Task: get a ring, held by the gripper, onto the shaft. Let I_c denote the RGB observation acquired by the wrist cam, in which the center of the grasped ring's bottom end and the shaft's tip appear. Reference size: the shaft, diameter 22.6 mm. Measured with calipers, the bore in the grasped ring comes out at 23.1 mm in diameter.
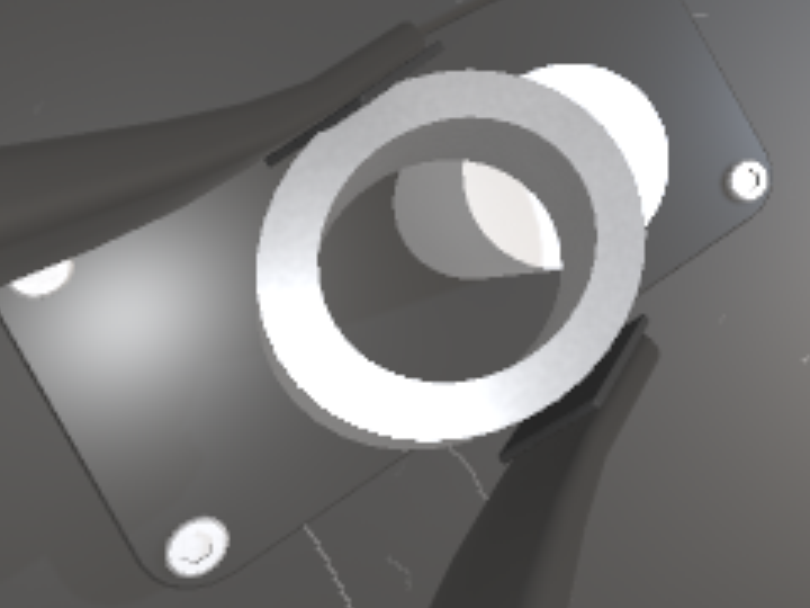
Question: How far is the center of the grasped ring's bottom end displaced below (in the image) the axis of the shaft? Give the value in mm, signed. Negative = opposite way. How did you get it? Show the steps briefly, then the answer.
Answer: Leading end at (441, 275), shaft at (570, 163)
Gap along the axis ≈ 5.7 mm
Pushed straight on, it lands at (430, 276)
Its miss has a component of 118.1 px toward the bottom of the picture
Scale that way ≈ 9.64 px/mm
Offset = 118.1 / 9.64 = 12.3 mm
=> +12.3
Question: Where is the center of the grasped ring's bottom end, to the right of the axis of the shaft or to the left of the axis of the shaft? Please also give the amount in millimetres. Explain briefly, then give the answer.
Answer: Leading end at (441, 275), shaft at (570, 163)
Gap along the axis ≈ 5.7 mm
Pushed straight on, it lands at (430, 276)
Its miss has a component of 124.1 px to the left
Scale that way ≈ 9.64 px/mm
Offset = 124.1 / 9.64 = 12.9 mm
=> 12.9 mm left
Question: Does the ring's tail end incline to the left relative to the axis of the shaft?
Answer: Yes
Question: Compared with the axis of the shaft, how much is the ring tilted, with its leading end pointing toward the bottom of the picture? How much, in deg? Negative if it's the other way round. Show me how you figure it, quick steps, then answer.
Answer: Leading end at (441, 275)
10 mm back along its center line: (453, 258)
If it were straight, that would be at (461, 272)
The difference has a component of 13.3 px toward the top of the picture
At about 11.2 px/mm, that's 13.3 / 11.2 = 1.2 mm
Its tail end leans asin(1.2 / 10) = 7° that way, so its leading end points toward the bottom of the picture
=> +7
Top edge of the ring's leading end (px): (462, 117)
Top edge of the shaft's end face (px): (581, 64)
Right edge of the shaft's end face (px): (668, 169)
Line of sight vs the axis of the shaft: 15 degrees
